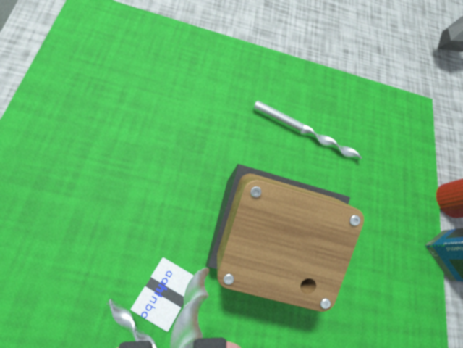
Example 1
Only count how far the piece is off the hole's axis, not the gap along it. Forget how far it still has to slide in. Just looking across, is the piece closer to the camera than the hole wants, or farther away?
closer

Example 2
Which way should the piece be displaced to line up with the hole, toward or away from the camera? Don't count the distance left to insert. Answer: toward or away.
away

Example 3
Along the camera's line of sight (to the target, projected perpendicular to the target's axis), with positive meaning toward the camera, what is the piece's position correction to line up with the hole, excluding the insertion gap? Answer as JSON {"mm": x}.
{"mm": -36.4}

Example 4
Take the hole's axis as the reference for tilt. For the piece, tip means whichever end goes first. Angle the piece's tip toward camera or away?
toward

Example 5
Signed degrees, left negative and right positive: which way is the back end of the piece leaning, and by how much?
-2°

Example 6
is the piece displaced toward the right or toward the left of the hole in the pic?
toward the left
